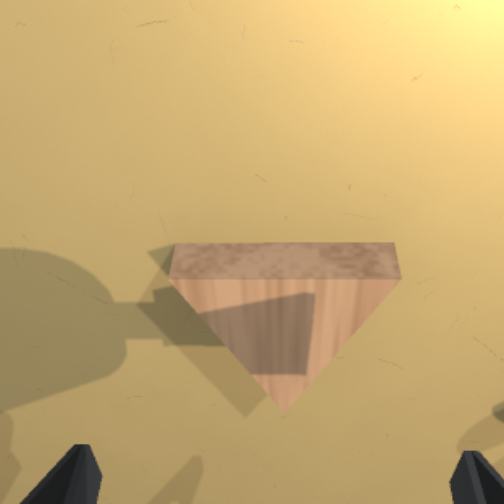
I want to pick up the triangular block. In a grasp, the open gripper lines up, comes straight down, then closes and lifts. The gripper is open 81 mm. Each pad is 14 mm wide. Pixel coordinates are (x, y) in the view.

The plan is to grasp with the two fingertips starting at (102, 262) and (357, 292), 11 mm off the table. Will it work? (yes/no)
no
